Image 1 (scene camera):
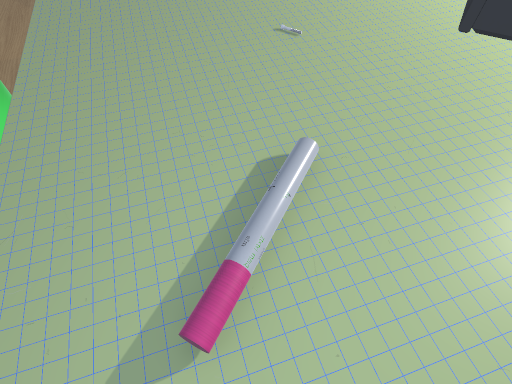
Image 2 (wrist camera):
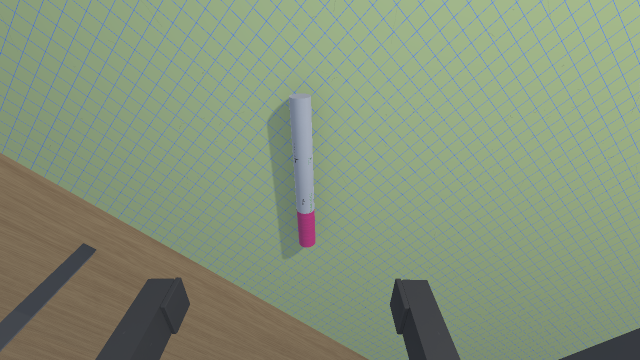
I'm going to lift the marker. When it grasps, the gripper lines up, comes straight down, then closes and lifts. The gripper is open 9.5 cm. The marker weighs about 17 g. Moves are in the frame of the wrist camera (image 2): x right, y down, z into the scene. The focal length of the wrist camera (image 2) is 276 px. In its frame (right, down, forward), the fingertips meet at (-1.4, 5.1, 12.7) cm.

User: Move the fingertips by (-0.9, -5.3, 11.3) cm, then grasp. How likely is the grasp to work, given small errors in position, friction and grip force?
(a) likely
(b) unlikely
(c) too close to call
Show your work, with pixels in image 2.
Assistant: Open fingertips: (239, 177) and (348, 178)
Their height above the table: 0.2 cm
Way in: clear.
The fingers overlap it by 1.4 cm from their tips.
Width at the pads: 1.5 cm
Once gripped, the pads press on it head-on.
Weight: about 17 g
Center of mass: (304, 180), 0.2 cm horizontally from the middle of where it's gripped
The pads can hold that.
Answer: a
